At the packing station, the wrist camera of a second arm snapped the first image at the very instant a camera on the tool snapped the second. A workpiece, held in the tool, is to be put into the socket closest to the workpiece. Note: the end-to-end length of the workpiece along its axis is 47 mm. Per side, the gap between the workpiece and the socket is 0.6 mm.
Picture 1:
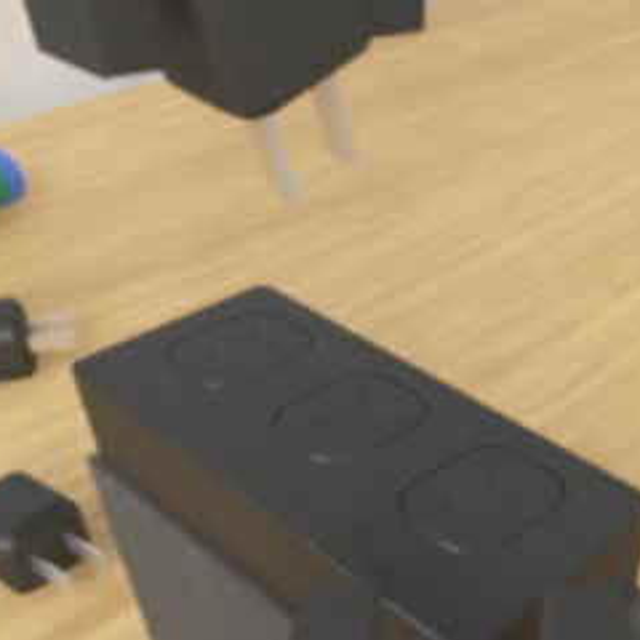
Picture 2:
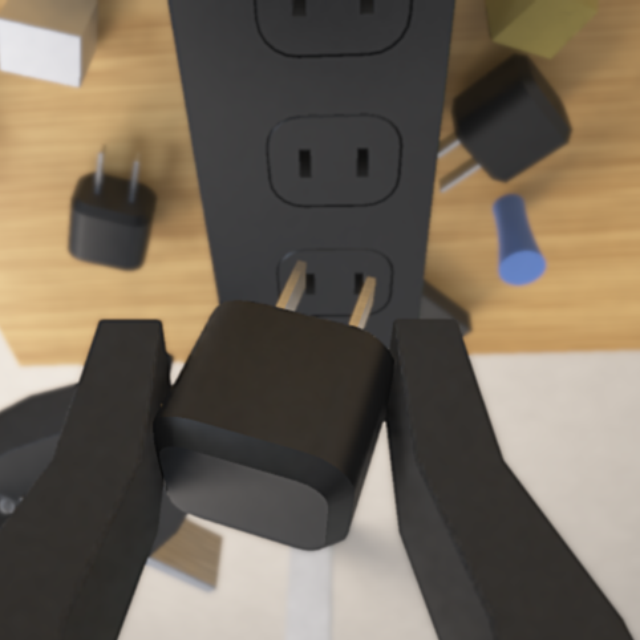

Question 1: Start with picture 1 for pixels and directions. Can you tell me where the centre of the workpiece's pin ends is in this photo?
(315, 178)
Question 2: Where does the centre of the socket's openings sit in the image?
(351, 414)
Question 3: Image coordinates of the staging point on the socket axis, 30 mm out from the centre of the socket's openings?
(339, 269)
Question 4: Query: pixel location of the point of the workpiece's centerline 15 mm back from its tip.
(286, 86)
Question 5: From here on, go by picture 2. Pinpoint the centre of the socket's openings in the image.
(333, 163)
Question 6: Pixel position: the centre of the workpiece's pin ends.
(336, 280)
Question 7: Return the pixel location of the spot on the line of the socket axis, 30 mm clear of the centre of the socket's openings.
(332, 253)
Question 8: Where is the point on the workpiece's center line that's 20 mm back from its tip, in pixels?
(301, 362)
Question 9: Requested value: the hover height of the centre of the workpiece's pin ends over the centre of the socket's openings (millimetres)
43.6
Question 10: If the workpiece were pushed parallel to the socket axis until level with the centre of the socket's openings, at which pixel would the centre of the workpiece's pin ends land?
(337, 142)
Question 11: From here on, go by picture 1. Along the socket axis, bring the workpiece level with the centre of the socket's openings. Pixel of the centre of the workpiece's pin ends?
(336, 402)
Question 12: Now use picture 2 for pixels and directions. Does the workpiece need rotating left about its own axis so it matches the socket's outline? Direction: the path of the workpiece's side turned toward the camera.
yes
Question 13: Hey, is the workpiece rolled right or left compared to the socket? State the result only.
right
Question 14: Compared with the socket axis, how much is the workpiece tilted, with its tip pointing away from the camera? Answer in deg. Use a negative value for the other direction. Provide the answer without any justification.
-1
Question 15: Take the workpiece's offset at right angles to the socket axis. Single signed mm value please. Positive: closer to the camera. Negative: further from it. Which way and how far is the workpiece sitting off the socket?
5.3
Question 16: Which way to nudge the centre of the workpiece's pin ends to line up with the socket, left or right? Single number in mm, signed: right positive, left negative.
-0.7
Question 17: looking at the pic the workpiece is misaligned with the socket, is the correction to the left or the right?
to the left
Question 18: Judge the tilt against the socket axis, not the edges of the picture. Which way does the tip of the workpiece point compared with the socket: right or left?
Right
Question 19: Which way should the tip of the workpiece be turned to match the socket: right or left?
Left
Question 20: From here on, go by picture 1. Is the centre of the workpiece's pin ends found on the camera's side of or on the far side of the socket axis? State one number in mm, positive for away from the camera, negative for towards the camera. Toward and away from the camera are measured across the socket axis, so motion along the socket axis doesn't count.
4.6
